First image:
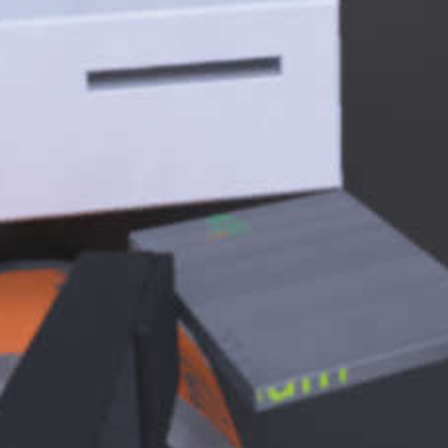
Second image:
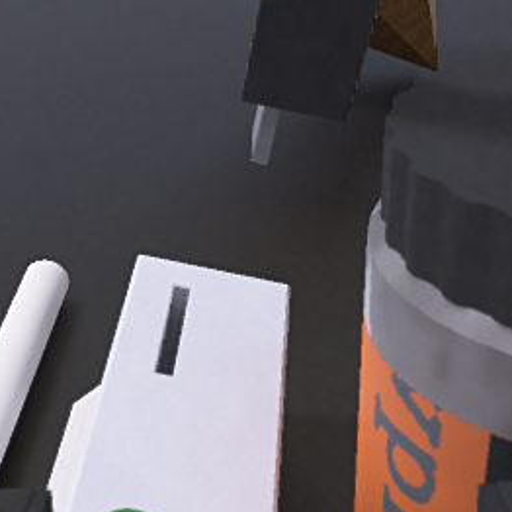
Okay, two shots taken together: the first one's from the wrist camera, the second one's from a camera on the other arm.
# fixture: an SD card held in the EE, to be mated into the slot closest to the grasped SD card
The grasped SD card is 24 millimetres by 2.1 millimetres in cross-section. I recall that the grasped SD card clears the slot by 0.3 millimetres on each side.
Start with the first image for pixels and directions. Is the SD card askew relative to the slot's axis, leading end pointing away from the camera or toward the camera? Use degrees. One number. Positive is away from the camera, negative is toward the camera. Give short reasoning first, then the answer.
Leading end at [239, 219]
30 mm back along its center line: [378, 353]
If it were straight, that would be at [295, 363]
The difference has a component of 27.5 px away from the camera
At about 10.49 px/mm, that's 27.5 / 10.49 = 2.6 mm
Its rear end leans asin(2.6 / 30) = 5° that way, so its leading end points toward the camera
Final answer: -5
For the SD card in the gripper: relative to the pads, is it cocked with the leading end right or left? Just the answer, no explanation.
left
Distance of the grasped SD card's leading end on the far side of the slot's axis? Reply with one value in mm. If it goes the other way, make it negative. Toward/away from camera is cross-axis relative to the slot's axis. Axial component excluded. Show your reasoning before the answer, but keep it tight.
The first image: leading end at [239, 219], slot at [185, 74]
The second image: leading end at [259, 147], slot at [174, 327]
Let g be the gap along the axis, d the offset away from the first image's camera, and s the offset to the right in the first image
s ≈ -0.2 mm
In the first image it looks 16.0 mm out along the axis: 0.3 g + 0.95 d = 16.0
In the second image it looks 26.8 mm out along the axis: 0.83 g + 0.16 d + 0.53 s = 26.8
Solving: g = 31.1 mm, d = 7.0 mm
Final answer: 7.0
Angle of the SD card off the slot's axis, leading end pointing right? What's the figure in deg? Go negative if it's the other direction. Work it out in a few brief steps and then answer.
Leading end at [239, 219]
30 mm back along its center line: [378, 353]
If it were straight, that would be at [295, 363]
The difference has a component of 82.2 px right
At about 12.18 px/mm, that's 82.2 / 12.18 = 6.7 mm
Its rear end leans asin(6.7 / 30) = 13° that way, so its leading end points left
Final answer: -13
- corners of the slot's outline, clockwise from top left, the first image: [86, 72], [281, 57], [281, 76], [88, 92]
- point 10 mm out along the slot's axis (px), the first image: [194, 98]
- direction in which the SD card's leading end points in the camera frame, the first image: [-0.42, -0.29, 0.86]
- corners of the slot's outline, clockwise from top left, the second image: [174, 284], [190, 287], [173, 375], [155, 371]
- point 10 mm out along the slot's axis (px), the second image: [184, 271]
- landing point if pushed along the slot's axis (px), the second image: [218, 329]
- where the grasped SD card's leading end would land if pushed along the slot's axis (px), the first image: [203, 124]
